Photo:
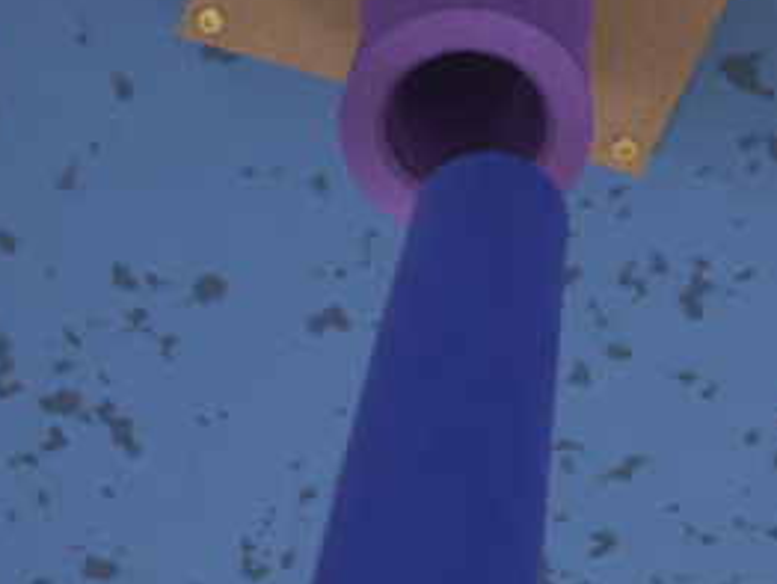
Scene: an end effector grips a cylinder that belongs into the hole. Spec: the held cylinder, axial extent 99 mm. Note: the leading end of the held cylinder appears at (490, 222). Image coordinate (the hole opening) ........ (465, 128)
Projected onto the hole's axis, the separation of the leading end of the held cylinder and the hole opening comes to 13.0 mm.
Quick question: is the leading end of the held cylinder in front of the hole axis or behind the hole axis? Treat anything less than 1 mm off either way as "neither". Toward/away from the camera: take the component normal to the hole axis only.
Behind

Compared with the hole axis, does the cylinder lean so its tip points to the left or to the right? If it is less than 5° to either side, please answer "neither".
neither

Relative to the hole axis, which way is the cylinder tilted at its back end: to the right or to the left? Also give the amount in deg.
Left, 4.0°

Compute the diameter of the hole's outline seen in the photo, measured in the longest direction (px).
163 px

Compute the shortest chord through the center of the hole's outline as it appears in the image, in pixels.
145 px

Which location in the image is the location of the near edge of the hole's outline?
(470, 53)

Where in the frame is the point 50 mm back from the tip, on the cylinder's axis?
(448, 455)

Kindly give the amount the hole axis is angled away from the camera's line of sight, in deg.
24.6°

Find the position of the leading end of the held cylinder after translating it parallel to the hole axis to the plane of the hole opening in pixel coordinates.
(492, 178)

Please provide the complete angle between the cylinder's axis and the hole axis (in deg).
4.0°
